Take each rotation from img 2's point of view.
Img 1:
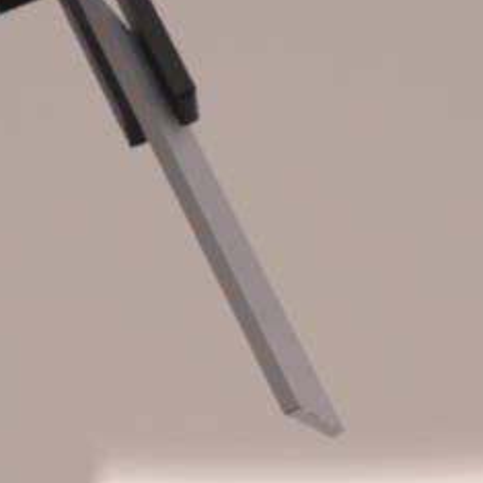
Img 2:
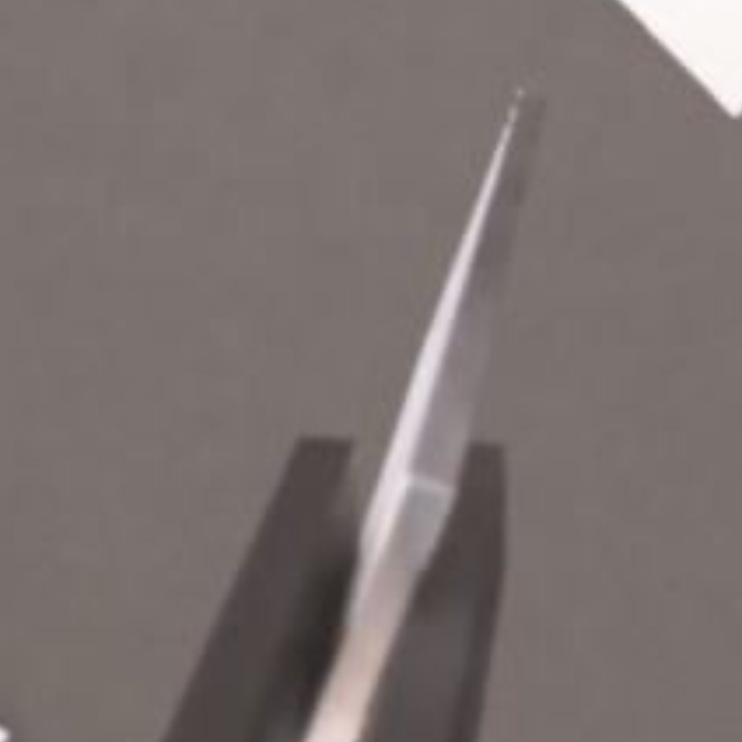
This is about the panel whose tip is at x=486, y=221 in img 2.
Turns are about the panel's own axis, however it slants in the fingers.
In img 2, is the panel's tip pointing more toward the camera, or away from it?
away

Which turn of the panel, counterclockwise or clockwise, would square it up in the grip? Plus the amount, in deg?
counterclockwise, 20°
